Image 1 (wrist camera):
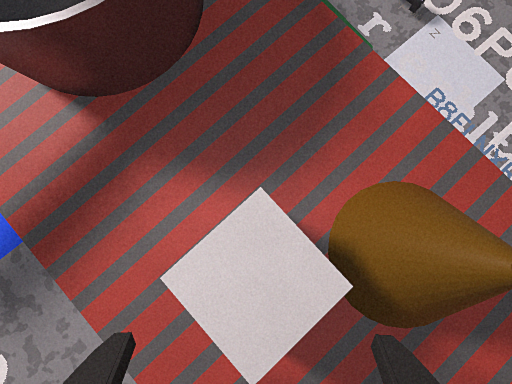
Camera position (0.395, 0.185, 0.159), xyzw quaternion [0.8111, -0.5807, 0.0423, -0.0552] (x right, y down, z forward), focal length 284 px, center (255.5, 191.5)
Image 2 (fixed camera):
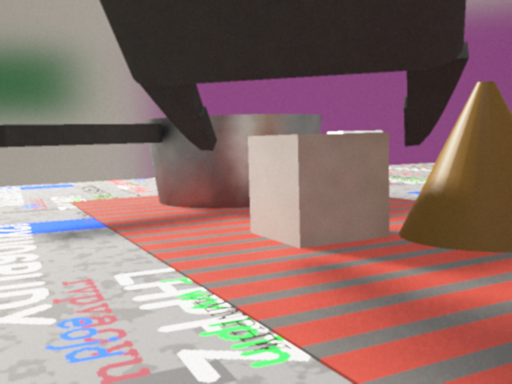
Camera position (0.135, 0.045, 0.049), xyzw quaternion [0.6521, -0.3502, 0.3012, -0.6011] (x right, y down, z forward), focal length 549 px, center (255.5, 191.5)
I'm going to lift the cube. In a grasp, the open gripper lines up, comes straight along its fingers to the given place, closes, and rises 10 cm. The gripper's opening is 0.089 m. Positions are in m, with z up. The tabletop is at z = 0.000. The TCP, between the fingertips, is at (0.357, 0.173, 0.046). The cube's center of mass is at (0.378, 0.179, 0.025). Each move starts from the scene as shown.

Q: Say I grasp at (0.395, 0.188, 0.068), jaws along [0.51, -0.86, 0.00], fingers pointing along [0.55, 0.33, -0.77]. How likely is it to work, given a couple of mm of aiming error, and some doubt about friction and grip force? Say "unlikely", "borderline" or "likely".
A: unlikely

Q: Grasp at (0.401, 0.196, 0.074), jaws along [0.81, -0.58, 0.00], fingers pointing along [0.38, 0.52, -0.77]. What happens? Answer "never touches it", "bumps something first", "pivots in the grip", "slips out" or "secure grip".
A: never touches it

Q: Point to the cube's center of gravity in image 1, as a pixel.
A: (256, 272)

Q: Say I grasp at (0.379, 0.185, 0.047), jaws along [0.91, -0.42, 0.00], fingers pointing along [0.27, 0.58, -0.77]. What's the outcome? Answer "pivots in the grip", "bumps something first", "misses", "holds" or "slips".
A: holds

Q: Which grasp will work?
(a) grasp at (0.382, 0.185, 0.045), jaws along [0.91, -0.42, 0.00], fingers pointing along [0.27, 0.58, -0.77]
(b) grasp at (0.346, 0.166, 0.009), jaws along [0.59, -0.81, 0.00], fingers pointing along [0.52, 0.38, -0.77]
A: (a)
